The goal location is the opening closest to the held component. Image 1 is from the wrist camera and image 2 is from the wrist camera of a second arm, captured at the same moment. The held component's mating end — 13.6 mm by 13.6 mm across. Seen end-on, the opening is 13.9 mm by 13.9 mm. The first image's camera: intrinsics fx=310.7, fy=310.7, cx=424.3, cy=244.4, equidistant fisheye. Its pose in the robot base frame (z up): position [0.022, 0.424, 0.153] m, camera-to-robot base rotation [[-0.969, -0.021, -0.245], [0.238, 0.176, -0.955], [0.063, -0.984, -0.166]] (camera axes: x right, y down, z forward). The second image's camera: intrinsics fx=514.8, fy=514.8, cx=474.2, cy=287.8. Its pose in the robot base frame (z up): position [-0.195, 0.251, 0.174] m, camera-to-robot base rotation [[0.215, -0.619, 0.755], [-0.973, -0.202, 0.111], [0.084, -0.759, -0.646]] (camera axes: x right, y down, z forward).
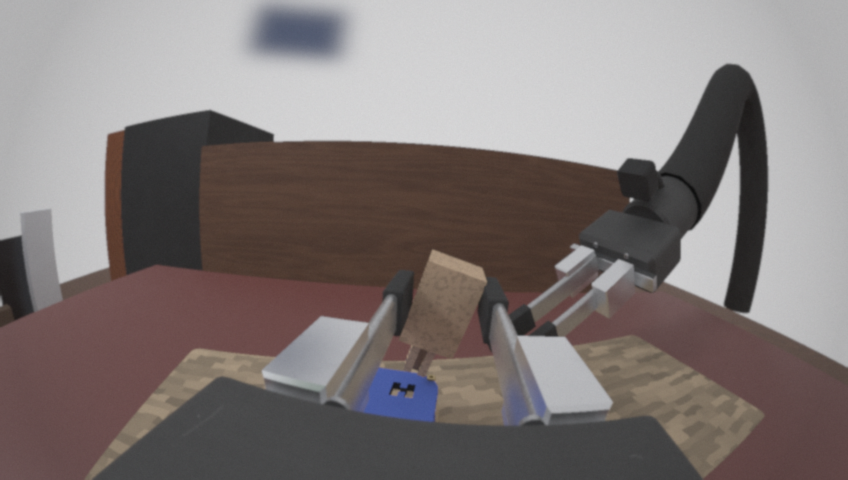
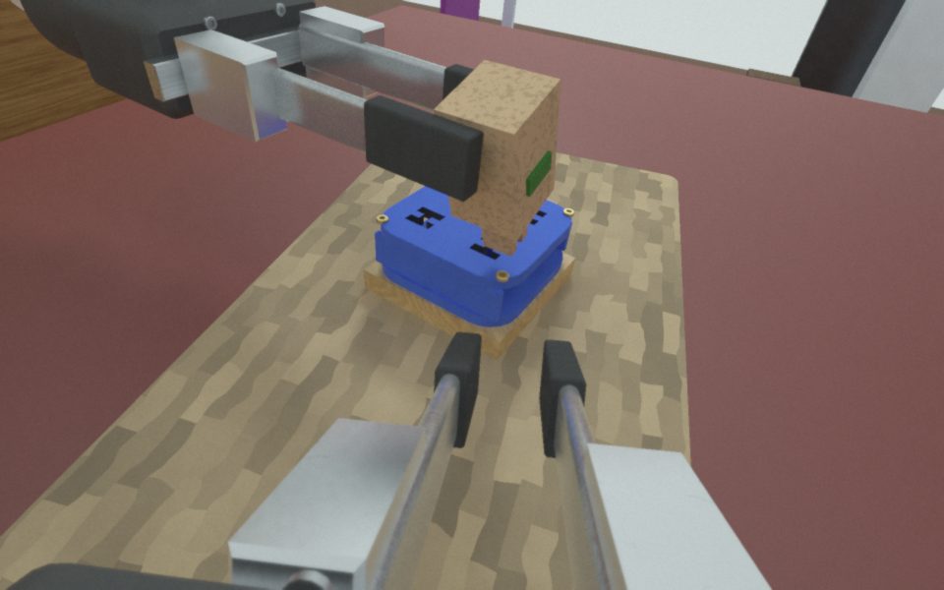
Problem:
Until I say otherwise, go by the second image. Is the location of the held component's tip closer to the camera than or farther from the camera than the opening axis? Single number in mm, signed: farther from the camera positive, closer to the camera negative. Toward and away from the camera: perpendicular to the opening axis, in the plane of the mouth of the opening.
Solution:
-9.2

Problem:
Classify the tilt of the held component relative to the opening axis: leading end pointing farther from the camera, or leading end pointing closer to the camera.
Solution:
Farther

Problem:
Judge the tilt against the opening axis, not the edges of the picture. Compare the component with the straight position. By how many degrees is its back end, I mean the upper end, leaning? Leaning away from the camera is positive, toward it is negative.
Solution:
-14°

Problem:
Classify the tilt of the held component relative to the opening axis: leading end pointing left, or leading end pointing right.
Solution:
Right

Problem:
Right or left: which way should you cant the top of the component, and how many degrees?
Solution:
Right, 8 degrees

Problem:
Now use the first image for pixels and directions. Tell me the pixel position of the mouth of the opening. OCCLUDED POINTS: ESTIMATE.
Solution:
[402, 389]

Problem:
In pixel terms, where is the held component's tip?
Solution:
[415, 367]

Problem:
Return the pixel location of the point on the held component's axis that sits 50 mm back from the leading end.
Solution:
[445, 296]

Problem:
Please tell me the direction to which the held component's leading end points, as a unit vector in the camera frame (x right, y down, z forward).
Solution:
[-0.34, 0.92, 0.20]

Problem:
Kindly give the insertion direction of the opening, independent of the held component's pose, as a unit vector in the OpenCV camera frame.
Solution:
[-0.06, 0.98, 0.17]

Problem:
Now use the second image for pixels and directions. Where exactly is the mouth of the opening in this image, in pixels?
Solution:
[490, 246]

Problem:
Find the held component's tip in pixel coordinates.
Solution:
[505, 240]

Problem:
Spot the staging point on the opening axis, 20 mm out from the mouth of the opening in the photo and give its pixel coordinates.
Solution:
[495, 208]

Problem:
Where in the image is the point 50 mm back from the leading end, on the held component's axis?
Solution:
[500, 143]

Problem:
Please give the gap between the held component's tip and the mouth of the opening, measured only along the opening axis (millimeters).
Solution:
10.7 mm

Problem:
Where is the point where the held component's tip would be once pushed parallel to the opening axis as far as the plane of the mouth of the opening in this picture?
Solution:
[502, 261]

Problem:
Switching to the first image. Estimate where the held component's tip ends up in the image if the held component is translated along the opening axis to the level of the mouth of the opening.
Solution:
[414, 382]
